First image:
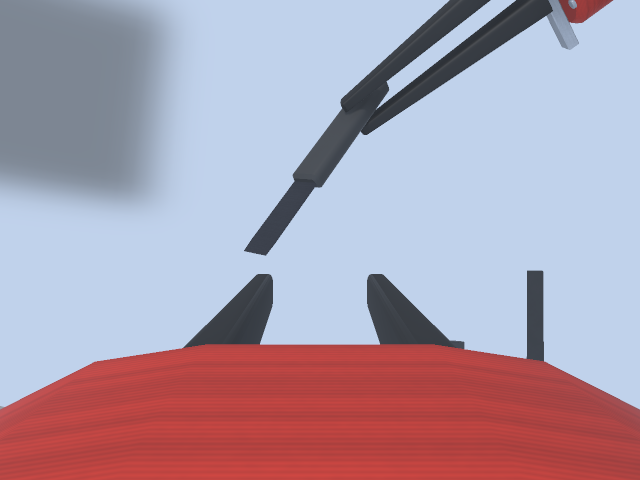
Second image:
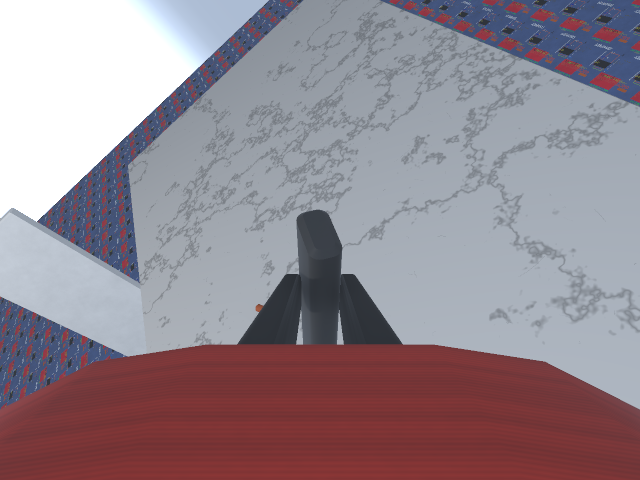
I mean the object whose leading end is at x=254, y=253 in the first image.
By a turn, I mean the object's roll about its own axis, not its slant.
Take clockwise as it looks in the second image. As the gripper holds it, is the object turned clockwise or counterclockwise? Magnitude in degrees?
17° counterclockwise

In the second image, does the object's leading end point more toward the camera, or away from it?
away

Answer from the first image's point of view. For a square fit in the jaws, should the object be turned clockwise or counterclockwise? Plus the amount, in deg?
17° counterclockwise

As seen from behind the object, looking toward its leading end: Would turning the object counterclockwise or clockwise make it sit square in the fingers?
clockwise

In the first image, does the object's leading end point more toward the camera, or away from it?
toward

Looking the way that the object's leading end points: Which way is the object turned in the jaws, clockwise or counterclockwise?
counterclockwise
